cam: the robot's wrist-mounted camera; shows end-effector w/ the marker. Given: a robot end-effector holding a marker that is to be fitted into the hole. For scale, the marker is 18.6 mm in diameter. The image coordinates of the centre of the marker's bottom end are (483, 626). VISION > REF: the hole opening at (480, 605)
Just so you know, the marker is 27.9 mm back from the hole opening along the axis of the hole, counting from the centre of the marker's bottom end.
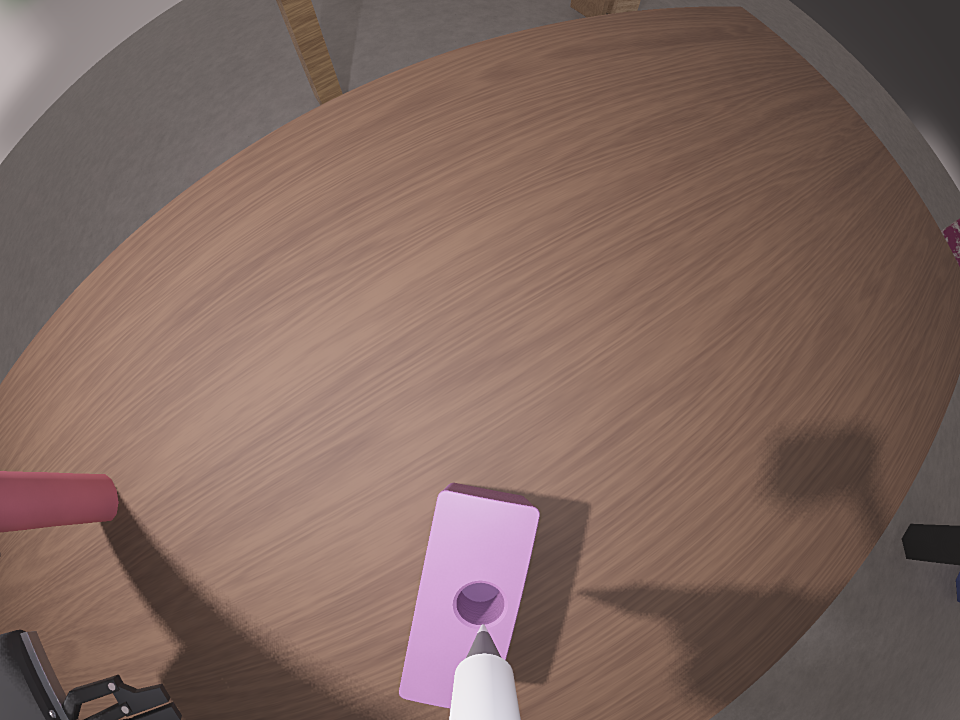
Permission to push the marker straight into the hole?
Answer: Yes. It's lined up and straight, so guide it straight in.
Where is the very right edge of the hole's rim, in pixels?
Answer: (504, 605)
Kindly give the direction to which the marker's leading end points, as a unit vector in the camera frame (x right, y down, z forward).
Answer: [0.00, 0.23, 0.97]
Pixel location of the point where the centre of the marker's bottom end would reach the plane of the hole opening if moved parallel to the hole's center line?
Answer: (482, 603)
